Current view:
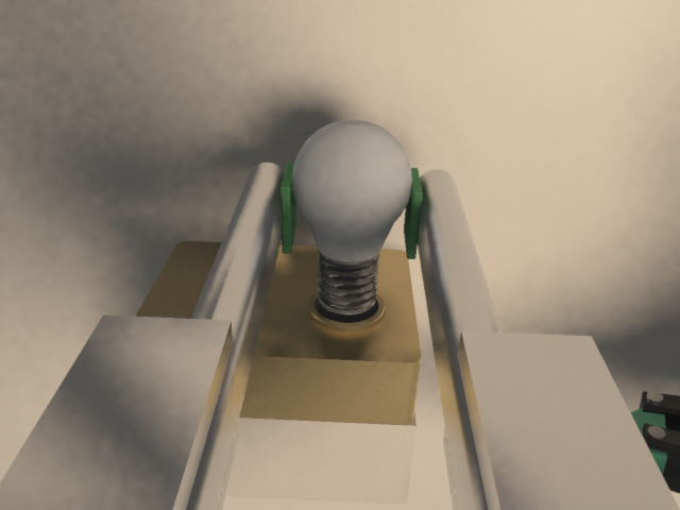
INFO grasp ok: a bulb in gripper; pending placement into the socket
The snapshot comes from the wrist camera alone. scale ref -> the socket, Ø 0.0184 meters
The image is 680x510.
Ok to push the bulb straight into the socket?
Not yet. Shift the bulb 0.6 mm toward the viewer. Then guide it straight in.

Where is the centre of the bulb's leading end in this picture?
(346, 299)

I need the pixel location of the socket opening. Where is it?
(346, 304)

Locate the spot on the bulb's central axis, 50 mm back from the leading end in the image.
(354, 127)

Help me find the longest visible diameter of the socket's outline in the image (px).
64 px

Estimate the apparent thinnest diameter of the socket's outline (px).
36 px

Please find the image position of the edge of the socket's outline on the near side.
(345, 322)

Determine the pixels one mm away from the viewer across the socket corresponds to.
1.9

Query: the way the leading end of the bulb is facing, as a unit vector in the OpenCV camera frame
[-0.03, 0.87, 0.48]

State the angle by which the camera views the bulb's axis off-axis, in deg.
57°

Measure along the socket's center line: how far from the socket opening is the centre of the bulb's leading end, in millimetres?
1.2 mm

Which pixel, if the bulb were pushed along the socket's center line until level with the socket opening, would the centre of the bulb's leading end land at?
(346, 303)

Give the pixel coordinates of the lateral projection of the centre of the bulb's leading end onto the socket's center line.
(346, 300)
